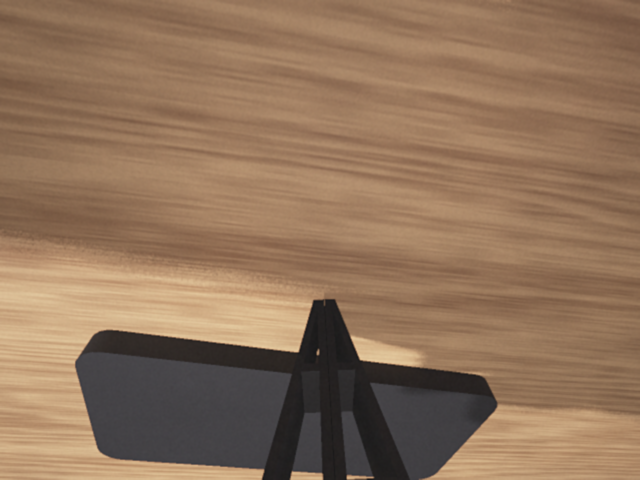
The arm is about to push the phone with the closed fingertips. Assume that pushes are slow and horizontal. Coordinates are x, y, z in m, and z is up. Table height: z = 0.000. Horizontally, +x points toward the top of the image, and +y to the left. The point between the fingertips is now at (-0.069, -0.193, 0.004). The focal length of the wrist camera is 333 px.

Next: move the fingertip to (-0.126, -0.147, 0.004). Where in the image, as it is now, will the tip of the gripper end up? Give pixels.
(216, 414)

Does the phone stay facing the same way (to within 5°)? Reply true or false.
false
